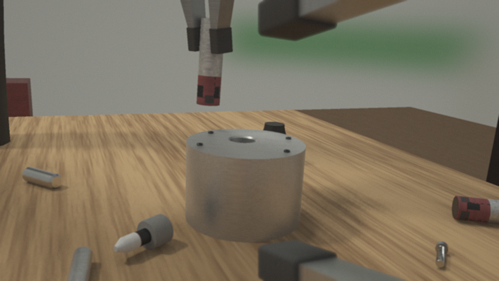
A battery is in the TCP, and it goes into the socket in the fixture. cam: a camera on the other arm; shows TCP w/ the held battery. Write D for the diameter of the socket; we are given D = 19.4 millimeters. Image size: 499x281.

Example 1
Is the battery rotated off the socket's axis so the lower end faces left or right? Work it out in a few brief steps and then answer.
Lower end at (208, 104)
30 mm back along its center line: (210, 66)
If it were straight, that would be at (209, 66)
The difference has a component of 1.3 px right
At about 1.3 px/mm, that's 1.3 / 1.3 = 1.0 mm
Its top leans asin(1.0 / 30) = 2° that way, so its lower end points left
Answer: Left
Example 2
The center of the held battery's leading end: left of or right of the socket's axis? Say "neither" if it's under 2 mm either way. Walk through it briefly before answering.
Lower end at (208, 104), socket at (242, 139)
Gap along the axis ≈ 19.7 mm
Pushed straight in, it lands at (207, 129)
Its miss has a component of 35.6 px left
Scale that way ≈ 1.31 px/mm
Offset = 35.6 / 1.31 = 27.2 mm
Answer: Left
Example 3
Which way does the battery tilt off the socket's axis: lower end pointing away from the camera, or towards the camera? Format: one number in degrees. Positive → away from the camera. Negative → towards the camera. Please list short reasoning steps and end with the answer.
If it were straight, the battery would be seen about 80° from end-on
It's seen about 83° from end-on
Its top leans 83 - 80 = 3° away from the camera, so its lower end points towards the camera
Answer: -3
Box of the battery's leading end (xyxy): [196, 103, 219, 106]
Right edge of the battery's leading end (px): (219, 105)
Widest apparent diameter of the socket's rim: 26 px
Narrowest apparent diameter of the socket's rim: 6 px
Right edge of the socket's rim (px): (255, 139)
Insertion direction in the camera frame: [-0.05, 0.97, 0.24]
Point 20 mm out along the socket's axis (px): (243, 112)
